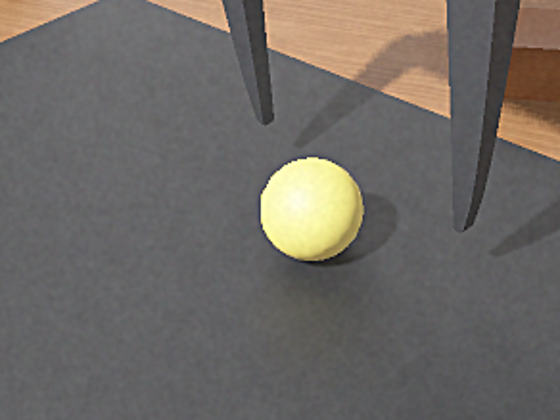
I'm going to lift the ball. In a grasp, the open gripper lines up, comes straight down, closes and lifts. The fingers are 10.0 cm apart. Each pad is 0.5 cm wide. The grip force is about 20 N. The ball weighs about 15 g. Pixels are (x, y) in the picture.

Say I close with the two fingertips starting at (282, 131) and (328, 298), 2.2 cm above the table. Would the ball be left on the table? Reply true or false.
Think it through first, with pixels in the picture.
Way in: clear.
The fingers overlap it by 1.4 cm from their tips.
Width at the pads: 3.4 cm
Once gripped, the pads press on it about 15° from head-on.
Weight: about 15 g
Center of mass: (312, 209), 0.3 cm horizontally from the middle of where it's gripped
The pads can hold that.
Answer: false
